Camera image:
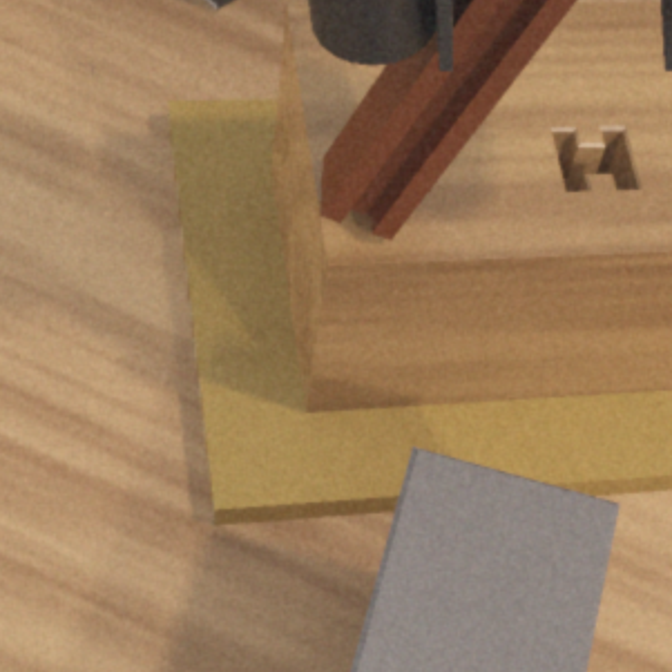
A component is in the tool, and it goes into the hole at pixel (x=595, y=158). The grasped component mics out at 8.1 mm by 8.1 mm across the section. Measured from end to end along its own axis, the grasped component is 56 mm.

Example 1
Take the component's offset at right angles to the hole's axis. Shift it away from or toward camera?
Away
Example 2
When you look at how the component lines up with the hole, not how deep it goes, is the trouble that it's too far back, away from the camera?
No
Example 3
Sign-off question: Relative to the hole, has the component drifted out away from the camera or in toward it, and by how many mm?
In toward the camera, 15.9 mm
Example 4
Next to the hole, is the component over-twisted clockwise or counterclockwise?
clockwise
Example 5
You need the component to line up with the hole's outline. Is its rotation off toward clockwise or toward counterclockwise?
It's off toward clockwise.
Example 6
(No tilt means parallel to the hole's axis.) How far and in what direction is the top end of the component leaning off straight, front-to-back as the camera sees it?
8° away from the camera
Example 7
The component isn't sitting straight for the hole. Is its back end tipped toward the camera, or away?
Away
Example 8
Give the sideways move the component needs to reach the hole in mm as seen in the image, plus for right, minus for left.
+23.9 mm
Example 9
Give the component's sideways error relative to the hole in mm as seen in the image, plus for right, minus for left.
-23.9 mm
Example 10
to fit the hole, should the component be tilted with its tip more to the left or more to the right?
right
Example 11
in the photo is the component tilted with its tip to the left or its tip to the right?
left
